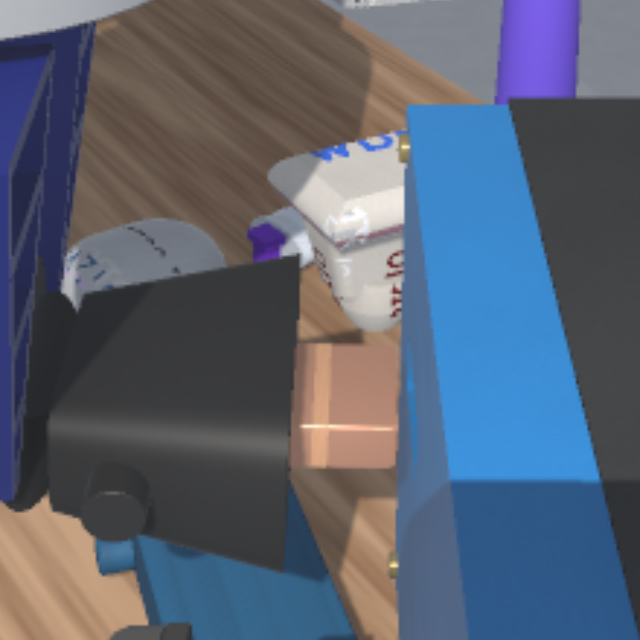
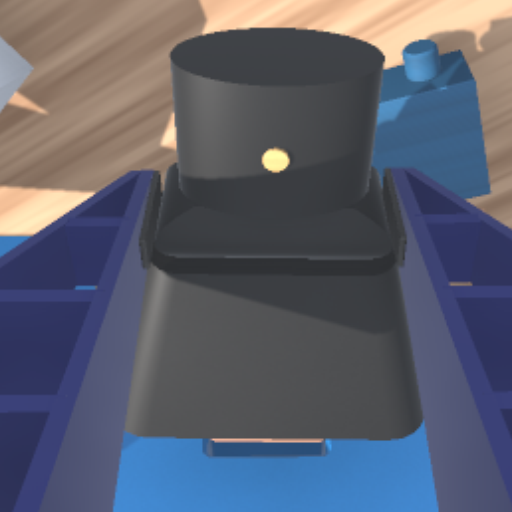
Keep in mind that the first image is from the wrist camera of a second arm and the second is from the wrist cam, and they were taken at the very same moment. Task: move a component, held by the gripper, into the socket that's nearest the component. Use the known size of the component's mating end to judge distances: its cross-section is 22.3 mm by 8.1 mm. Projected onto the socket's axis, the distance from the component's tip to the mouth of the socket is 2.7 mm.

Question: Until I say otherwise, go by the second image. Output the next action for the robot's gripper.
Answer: Tilt the component's tail end 2° farther from the camera, pivoting on its tip. Then slide it straight in.
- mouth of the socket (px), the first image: (412, 406)
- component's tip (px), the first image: (395, 405)
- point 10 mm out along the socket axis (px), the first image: (349, 408)
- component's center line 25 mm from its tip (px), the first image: (236, 401)
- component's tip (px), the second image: (267, 425)
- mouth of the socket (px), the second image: (266, 433)
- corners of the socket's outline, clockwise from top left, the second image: (209, 415), (323, 414), (326, 452), (206, 453)
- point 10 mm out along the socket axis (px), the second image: (265, 400)
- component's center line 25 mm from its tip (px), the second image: (269, 341)
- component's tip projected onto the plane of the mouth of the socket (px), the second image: (267, 433)
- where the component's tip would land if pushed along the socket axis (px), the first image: (412, 405)

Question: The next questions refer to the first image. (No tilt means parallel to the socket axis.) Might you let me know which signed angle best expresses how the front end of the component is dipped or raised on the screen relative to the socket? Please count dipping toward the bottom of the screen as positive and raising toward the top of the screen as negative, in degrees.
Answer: +3°

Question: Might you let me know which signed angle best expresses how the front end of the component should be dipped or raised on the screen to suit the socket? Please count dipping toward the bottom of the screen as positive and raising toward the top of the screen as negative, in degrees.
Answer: -3°
